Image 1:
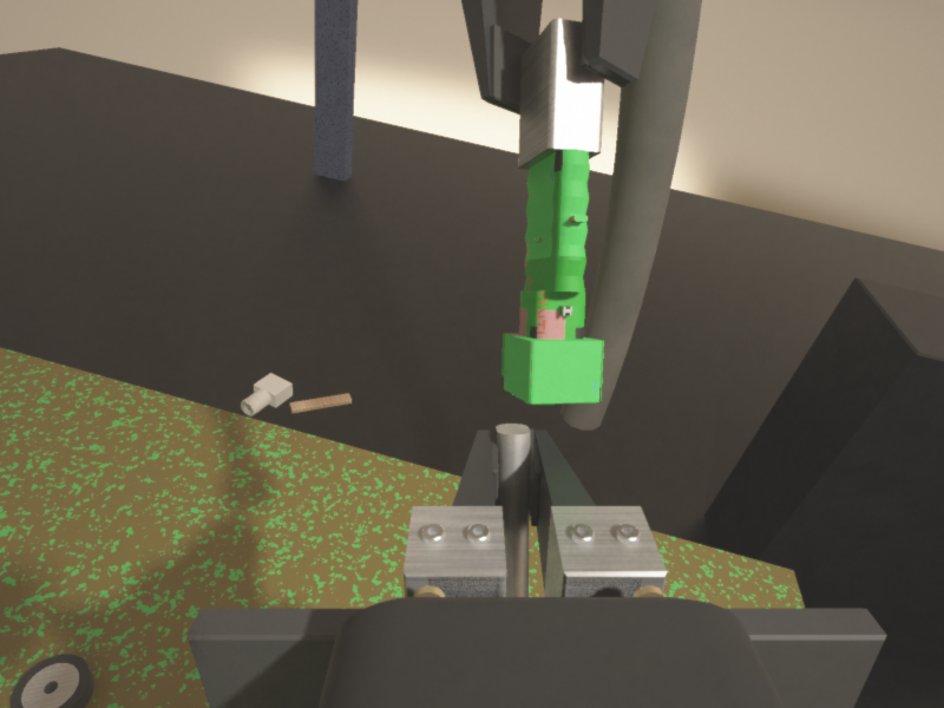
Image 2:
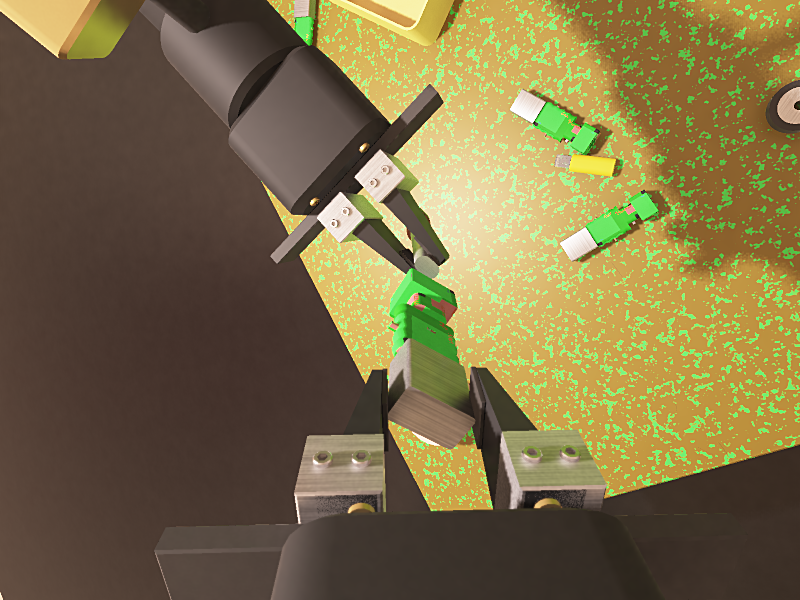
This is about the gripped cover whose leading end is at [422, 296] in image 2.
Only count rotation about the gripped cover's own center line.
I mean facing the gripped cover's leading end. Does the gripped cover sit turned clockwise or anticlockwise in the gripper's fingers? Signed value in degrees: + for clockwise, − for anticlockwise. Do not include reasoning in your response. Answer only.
-32
